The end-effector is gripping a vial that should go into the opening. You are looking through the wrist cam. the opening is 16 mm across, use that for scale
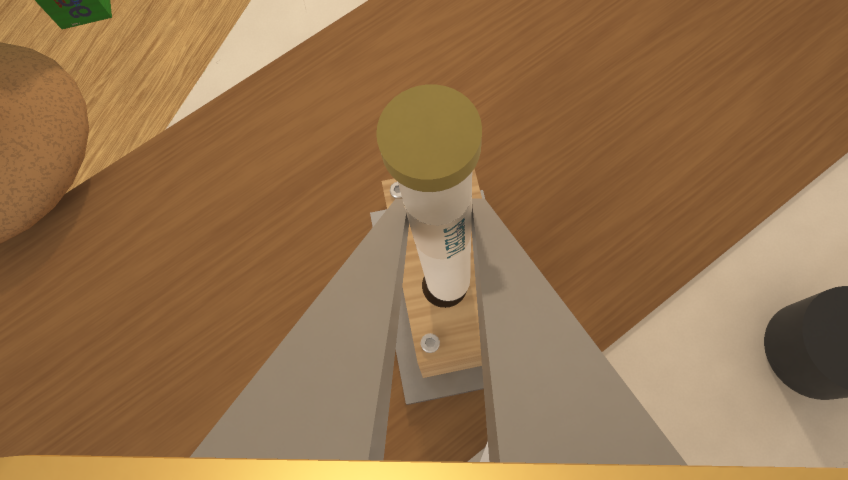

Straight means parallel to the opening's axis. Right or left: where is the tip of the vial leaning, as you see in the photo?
right
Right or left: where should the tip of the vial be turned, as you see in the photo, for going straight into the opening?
left
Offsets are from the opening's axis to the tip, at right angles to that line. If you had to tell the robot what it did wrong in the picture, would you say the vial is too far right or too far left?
I'd say it's too far right.
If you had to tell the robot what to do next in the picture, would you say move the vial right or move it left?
I'd say move it left.
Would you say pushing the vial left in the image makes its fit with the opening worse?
No
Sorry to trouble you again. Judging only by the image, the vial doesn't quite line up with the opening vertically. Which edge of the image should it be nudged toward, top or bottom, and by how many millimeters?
Bottom, 1 mm
